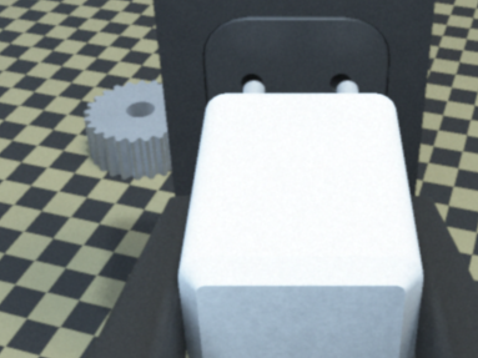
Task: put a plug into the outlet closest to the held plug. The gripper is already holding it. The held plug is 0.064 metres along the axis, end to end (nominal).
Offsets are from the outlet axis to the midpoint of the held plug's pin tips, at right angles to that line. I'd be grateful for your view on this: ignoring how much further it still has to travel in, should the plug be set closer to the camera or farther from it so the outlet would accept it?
farther
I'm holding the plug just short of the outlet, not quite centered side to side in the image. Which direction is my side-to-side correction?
Leftward.
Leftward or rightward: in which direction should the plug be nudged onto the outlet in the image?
Leftward
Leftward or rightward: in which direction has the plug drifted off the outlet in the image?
Rightward
